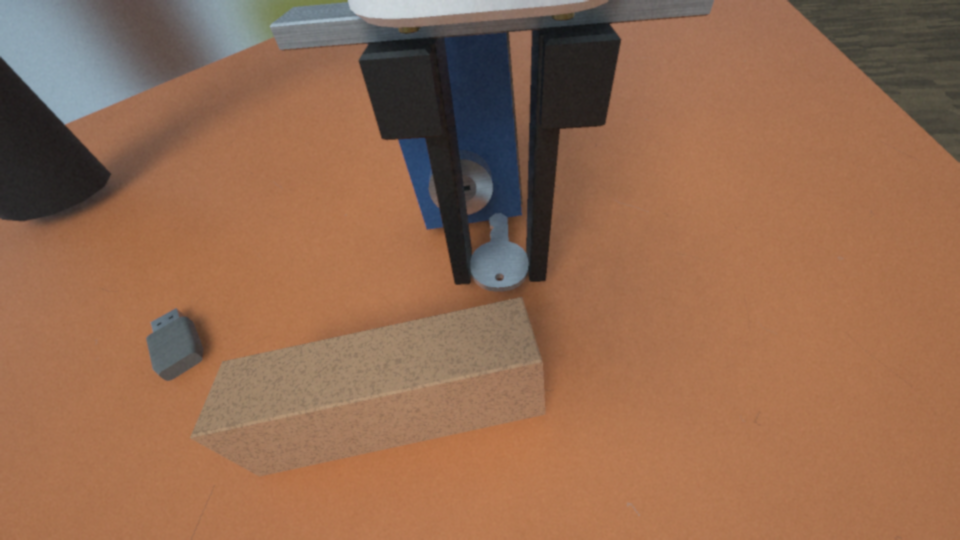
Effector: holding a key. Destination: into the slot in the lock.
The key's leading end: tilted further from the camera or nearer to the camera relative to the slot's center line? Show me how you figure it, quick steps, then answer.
Leading end at (498, 215)
30 mm back along its center line: (499, 263)
If it were straight, that would be at (504, 255)
The difference has a component of 8.5 px further from the camera
At about 1.68 px/mm, that's 8.5 / 1.68 = 5.1 mm
Its rear end leans asin(5.1 / 30) = 10° that way, so its leading end points nearer to the camera
=> Nearer
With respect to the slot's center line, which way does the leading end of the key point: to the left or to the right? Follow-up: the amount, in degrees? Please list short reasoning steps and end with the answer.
Leading end at (498, 215)
30 mm back along its center line: (499, 263)
If it were straight, that would be at (504, 255)
The difference has a component of 5.4 px to the left
At about 2.29 px/mm, that's 5.4 / 2.29 = 2.4 mm
Its rear end leans asin(2.4 / 30) = 5° that way, so its leading end points to the right
=> Right, 5°
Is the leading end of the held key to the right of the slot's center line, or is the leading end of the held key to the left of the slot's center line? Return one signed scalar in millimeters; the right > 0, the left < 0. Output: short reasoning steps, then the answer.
Leading end at (498, 215), slot at (460, 189)
Gap along the axis ≈ 2.2 mm
Pushed straight in, it lands at (497, 212)
Its miss has a component of 34.8 px to the right
Scale that way ≈ 2.08 px/mm
Offset = 34.8 / 2.08 = 16.7 mm
=> 16.7
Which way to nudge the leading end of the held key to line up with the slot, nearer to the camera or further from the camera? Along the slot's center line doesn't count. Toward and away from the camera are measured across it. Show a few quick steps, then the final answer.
Leading end at (498, 215), slot at (460, 189)
Gap along the axis ≈ 2.2 mm
Pushed straight in, it lands at (497, 212)
Its miss has a component of 26.7 px further from the camera
Scale that way ≈ 1.77 px/mm
Offset = 26.7 / 1.77 = 15.1 mm
=> Nearer
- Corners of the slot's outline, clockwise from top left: (450, 188), (469, 185), (470, 189), (451, 192)
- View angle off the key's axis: 45°
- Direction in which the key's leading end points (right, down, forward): [0.02, -0.81, 0.59]
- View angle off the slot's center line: 31°
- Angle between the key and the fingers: 95°
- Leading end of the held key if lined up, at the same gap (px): (460, 191)
